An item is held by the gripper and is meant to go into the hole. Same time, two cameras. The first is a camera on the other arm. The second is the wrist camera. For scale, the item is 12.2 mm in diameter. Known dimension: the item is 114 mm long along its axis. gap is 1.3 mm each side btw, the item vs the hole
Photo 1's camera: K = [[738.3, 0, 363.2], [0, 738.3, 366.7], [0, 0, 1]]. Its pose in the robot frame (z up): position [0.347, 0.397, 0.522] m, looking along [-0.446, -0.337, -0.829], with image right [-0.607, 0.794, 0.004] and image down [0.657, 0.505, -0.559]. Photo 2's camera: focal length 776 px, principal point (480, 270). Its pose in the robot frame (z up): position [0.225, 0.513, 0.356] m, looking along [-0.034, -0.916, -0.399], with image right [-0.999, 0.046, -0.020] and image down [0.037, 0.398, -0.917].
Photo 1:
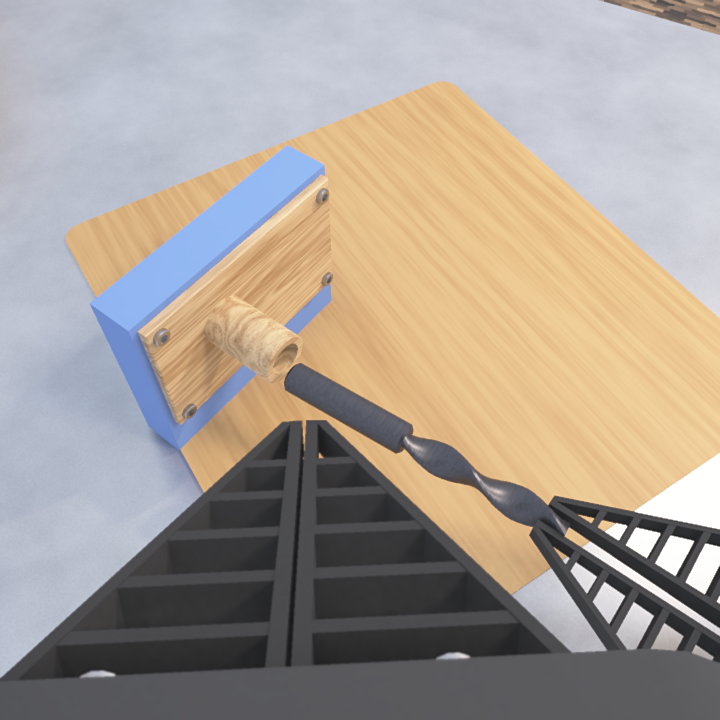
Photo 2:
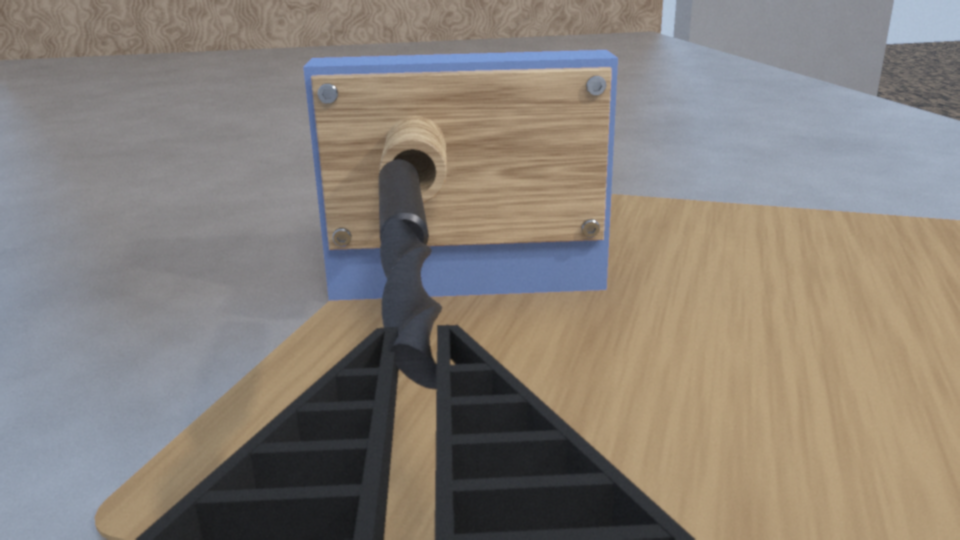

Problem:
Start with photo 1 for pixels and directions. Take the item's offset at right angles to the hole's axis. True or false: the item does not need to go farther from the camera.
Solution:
False
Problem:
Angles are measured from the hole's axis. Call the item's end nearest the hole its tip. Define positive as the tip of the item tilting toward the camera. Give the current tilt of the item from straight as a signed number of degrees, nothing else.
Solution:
2
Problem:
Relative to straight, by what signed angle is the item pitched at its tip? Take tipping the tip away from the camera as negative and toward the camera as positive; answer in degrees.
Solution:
+2°
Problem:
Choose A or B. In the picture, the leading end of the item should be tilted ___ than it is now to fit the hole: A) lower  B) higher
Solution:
B
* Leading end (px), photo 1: (291, 375)
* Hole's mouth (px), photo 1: (285, 359)
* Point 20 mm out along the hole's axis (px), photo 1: (325, 386)
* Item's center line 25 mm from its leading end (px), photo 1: (346, 406)
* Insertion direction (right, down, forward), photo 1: [-0.79, -0.51, 0.34]
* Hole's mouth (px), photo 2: (412, 172)
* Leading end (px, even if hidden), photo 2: (398, 177)
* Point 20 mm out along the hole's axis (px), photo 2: (410, 191)
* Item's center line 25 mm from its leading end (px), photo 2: (401, 203)
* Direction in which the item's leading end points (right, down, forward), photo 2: [-0.13, -0.40, 0.91]
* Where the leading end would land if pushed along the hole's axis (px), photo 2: (399, 171)
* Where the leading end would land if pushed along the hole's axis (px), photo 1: (278, 366)
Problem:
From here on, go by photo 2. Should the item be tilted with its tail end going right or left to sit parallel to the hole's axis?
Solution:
Left
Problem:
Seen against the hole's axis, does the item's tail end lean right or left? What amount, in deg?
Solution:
Right, 5 degrees
